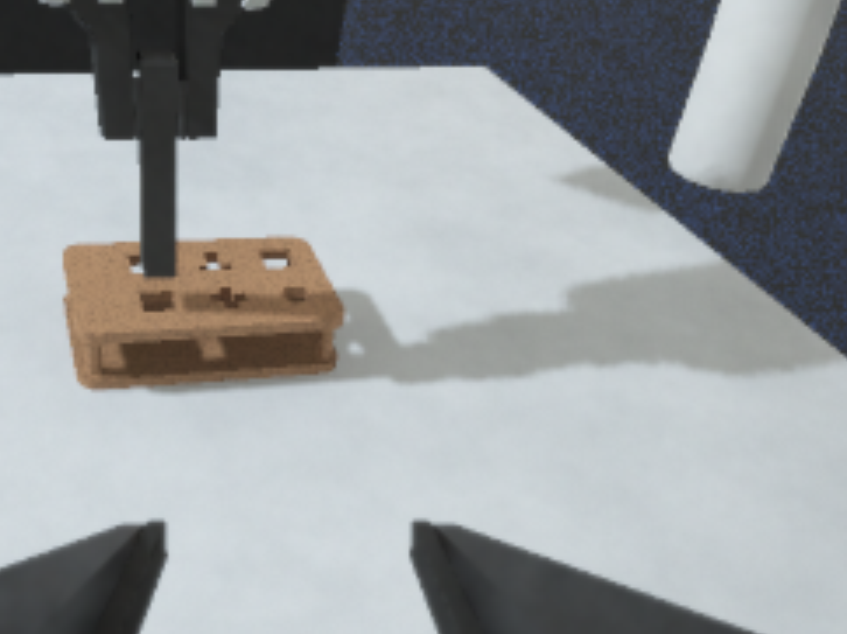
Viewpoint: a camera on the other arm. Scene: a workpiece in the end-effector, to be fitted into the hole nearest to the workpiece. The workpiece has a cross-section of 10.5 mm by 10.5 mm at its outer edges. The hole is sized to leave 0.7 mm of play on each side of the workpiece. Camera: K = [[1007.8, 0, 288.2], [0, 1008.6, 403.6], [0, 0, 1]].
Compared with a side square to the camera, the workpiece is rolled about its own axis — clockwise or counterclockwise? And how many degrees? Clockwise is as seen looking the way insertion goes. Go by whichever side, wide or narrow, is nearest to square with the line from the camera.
Can't tell exactly from this view: somewhere between 9 deg clockwise and 39 deg counterclockwise. I'd look again from closer, or from another side.

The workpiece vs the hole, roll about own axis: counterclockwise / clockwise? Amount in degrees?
Hard to tell from this view: probably between 36 deg clockwise and 12 deg counterclockwise. A closer look or another angle would help.

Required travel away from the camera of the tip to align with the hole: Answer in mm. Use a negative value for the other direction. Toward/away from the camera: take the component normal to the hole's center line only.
-1.0
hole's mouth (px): (158, 301)
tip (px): (158, 270)
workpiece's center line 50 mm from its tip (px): (157, 129)
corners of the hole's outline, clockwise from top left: (138, 292), (172, 291), (179, 310), (143, 312)
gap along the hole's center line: 11.5 mm
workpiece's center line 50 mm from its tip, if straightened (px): (163, 129)
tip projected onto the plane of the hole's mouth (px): (157, 299)
